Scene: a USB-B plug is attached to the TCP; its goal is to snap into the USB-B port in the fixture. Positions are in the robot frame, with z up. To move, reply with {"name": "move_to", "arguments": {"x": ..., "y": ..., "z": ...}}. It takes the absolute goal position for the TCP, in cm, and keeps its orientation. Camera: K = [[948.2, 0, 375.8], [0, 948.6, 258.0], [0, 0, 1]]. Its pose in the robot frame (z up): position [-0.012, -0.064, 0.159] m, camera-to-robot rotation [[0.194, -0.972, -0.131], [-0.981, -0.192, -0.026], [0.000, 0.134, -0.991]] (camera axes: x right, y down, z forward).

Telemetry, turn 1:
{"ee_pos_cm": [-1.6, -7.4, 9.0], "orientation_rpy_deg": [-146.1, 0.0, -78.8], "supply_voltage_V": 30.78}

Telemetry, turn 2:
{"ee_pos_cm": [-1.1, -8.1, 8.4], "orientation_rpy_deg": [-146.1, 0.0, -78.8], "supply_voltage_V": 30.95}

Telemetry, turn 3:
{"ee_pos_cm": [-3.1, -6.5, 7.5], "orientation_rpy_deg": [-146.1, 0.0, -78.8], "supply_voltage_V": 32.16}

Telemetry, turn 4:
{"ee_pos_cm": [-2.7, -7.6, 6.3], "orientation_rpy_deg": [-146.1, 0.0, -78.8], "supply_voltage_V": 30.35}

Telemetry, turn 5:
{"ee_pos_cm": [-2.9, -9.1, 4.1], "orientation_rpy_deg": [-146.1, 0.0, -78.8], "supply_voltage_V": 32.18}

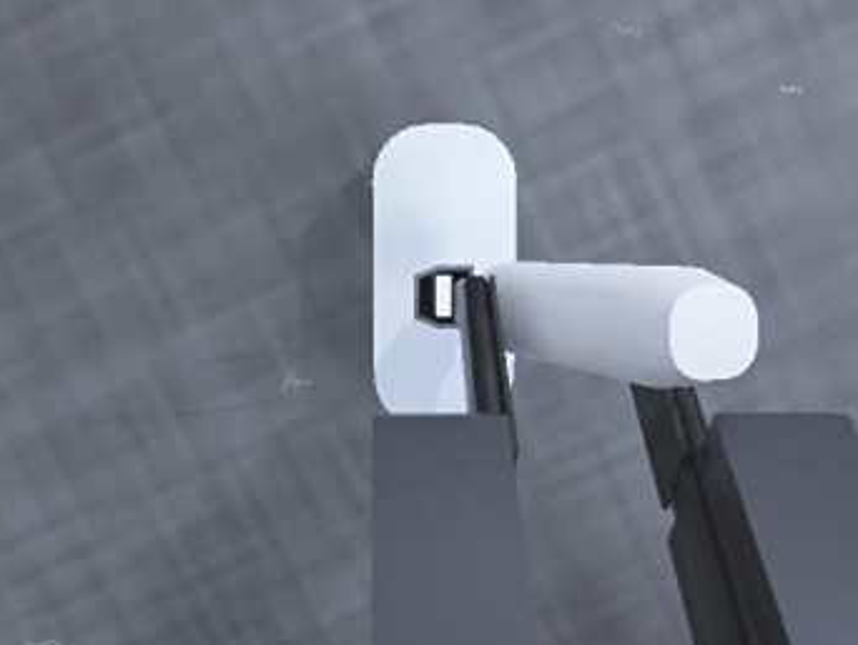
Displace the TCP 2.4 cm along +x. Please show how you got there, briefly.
Now at [-2.9, -9.1, 4.1]
Move by [2.4, 0.0, 0.0]
x: -2.9 + 2.4 = -0.5
y: -9.1 + 0.0 = -9.1
z: 4.1 + 0.0 = 4.1
Answer: {"name": "move_to", "arguments": {"x": -0.5, "y": -9.1, "z": 4.1}}

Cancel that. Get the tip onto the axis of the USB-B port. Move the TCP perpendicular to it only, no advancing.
{"name": "move_to", "arguments": {"x": -3.0, "y": -8.7, "z": 4.1}}
